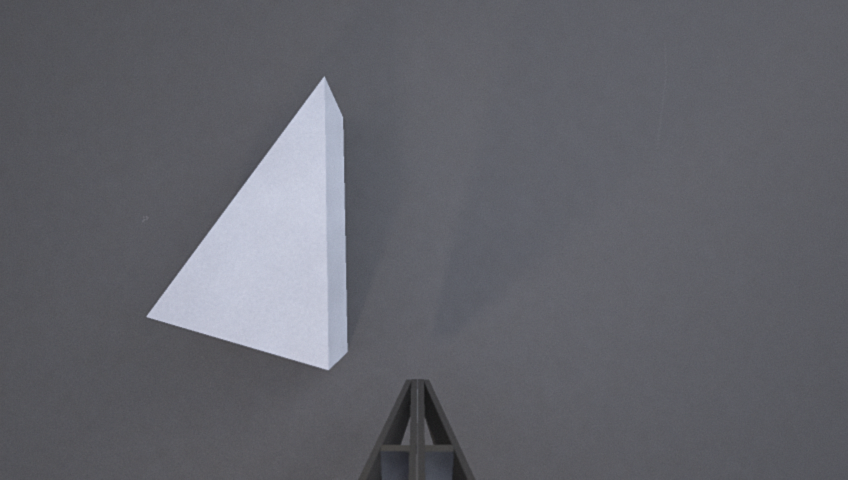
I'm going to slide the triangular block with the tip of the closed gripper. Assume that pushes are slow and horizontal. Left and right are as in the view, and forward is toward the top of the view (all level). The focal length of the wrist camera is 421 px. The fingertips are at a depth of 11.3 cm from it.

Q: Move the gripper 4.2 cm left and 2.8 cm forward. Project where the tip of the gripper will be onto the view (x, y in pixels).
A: [262, 290]

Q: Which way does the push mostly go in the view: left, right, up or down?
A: left

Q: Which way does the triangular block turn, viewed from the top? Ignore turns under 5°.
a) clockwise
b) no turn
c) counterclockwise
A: a
